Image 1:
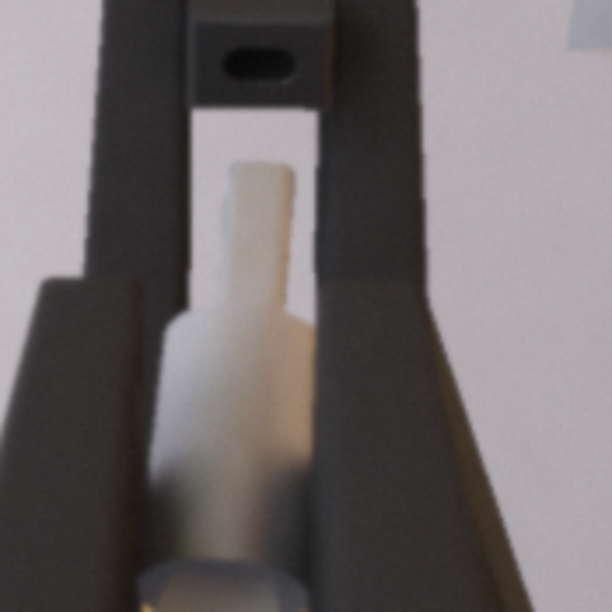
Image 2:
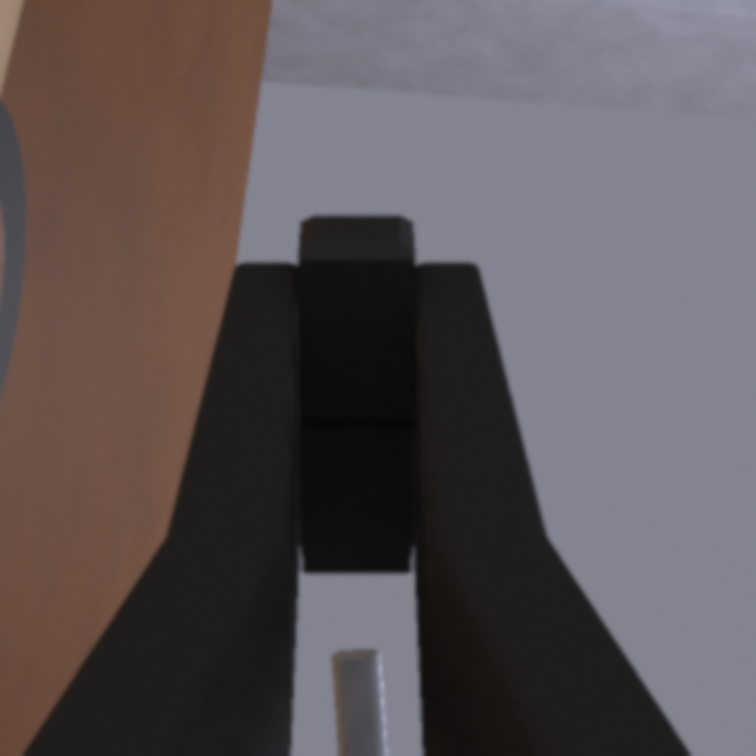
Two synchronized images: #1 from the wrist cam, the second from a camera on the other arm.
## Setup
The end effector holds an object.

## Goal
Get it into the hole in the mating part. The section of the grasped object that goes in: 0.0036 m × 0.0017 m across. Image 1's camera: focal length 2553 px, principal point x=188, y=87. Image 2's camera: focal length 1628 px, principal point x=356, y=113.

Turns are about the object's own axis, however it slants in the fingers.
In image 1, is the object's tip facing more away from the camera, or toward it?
Away
